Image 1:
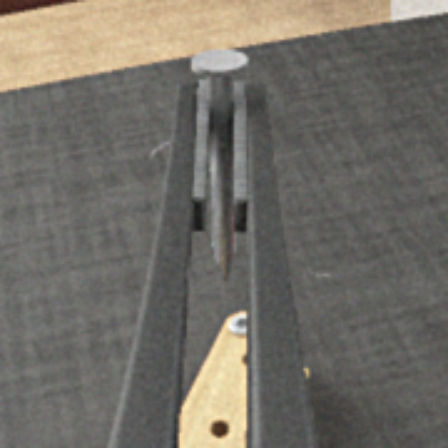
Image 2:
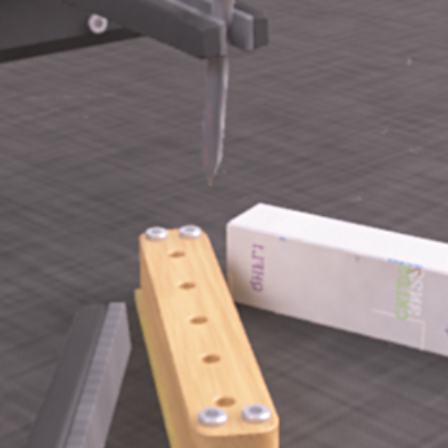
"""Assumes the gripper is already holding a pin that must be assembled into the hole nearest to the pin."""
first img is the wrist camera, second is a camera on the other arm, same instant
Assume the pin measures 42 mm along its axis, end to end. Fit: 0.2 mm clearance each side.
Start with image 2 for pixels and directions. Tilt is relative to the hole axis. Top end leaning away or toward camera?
toward
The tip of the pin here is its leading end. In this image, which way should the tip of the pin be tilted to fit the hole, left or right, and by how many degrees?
Right, 4.0 degrees
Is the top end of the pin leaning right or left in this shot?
Right.
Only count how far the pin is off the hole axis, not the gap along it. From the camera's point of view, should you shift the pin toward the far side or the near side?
The far side
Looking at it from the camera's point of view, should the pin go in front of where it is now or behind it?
behind
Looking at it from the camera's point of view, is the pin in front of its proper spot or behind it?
front
